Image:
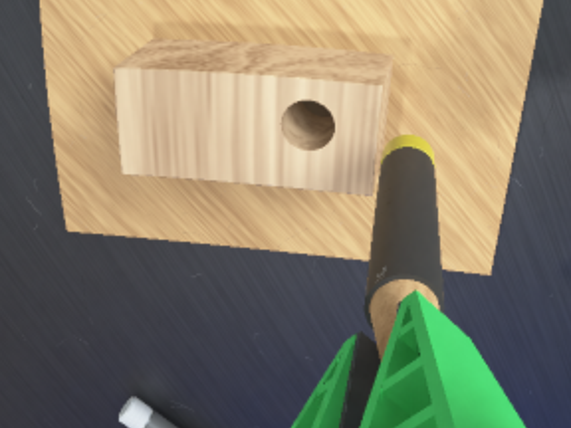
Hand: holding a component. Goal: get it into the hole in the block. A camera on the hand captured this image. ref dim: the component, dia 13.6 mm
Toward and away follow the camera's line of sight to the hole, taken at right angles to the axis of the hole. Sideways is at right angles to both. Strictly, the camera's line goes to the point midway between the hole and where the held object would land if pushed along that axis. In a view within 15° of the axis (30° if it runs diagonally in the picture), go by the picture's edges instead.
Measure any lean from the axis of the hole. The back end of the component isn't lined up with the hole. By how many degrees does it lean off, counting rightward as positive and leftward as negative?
+2°
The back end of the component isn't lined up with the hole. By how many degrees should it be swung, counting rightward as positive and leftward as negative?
-2°
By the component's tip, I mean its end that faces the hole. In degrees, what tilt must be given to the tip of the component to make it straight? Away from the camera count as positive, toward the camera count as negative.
-5°
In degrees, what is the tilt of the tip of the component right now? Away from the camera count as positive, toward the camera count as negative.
+5°
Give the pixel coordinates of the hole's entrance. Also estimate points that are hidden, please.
(307, 125)
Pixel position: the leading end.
(407, 157)
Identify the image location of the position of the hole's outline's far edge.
(300, 149)
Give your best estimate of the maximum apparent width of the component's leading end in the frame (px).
45 px
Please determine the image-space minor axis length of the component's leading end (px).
41 px
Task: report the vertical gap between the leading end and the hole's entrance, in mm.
9.2 mm
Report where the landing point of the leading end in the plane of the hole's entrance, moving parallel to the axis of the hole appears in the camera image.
(410, 144)
